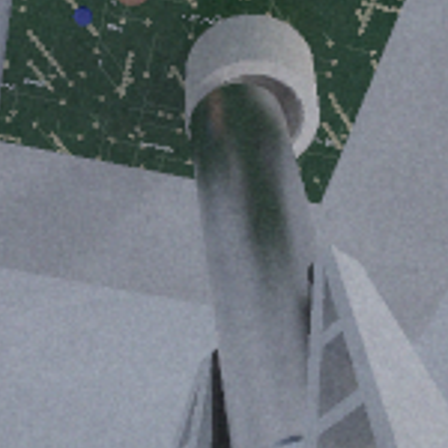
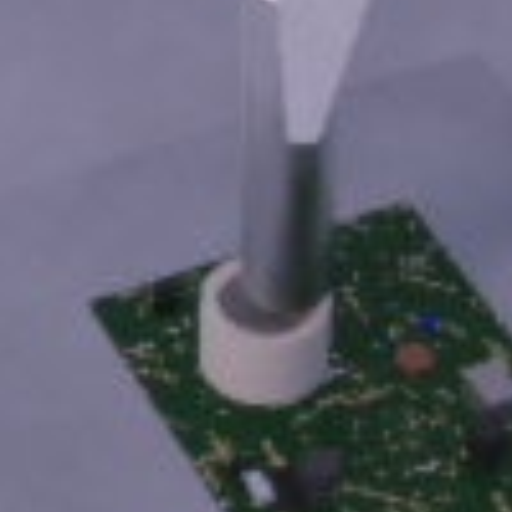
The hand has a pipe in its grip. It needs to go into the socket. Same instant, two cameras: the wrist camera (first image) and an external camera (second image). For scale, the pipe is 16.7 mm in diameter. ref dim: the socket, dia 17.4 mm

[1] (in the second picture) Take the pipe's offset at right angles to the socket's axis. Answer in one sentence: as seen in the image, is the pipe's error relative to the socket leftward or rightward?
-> Its error is rightward.

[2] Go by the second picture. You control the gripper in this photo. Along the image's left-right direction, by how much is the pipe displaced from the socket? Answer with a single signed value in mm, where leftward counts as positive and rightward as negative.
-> -3 mm

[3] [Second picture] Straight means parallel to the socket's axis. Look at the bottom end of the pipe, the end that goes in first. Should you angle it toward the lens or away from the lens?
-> toward

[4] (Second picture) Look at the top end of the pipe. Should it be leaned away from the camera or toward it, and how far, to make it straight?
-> Away from the camera, 6 degrees

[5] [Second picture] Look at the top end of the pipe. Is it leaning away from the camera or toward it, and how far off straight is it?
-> Toward the camera, 6 degrees

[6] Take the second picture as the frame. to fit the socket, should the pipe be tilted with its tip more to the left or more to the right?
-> left

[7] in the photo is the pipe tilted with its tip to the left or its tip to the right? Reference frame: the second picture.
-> right

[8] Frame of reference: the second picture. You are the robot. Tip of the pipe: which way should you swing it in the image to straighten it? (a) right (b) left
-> b
